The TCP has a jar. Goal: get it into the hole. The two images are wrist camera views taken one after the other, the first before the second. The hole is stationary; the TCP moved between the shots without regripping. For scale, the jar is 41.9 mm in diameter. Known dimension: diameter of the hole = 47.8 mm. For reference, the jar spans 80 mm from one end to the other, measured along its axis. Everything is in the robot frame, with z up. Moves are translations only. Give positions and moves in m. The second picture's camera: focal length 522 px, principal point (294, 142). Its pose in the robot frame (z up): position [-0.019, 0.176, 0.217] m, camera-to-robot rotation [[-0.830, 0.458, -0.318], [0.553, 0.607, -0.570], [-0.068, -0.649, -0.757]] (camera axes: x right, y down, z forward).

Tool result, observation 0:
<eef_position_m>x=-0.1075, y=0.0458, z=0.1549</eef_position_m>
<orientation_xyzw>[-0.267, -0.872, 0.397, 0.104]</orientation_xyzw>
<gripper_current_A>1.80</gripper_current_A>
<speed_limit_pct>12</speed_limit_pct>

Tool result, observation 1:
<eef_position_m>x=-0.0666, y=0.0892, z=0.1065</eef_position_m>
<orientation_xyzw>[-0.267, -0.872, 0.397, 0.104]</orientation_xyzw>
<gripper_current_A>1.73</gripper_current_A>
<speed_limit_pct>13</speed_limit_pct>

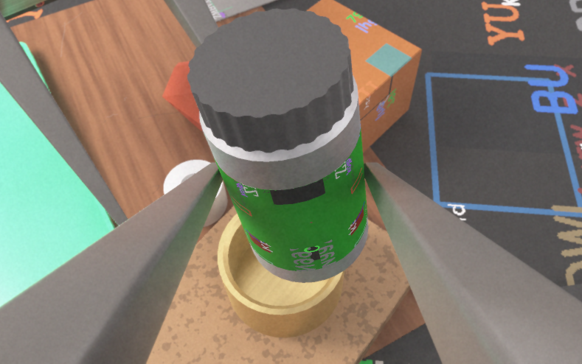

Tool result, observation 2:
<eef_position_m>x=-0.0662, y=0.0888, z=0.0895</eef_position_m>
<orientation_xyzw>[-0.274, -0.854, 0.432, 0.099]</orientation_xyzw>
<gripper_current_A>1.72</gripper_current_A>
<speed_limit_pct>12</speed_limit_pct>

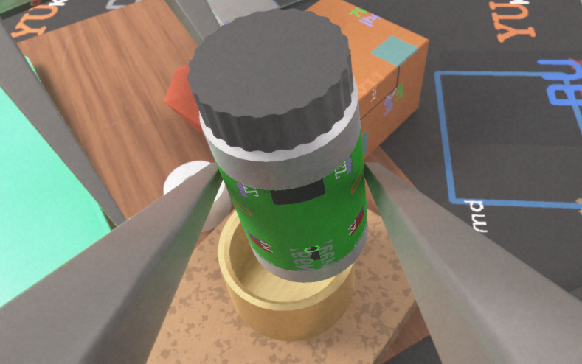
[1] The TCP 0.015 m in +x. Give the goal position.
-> x=-0.0512, y=0.0888, z=0.0895

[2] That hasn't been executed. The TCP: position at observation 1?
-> x=-0.0666, y=0.0892, z=0.1065

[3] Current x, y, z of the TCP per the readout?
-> x=-0.0662, y=0.0888, z=0.0895
